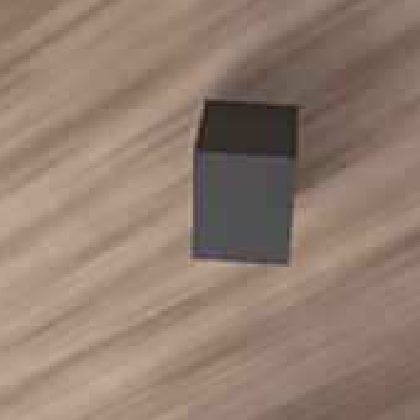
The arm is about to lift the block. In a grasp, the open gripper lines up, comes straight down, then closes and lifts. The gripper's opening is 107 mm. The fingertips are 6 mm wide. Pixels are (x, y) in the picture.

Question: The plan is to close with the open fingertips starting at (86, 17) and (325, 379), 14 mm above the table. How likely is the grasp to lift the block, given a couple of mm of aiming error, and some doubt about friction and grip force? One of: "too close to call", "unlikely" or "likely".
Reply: unlikely
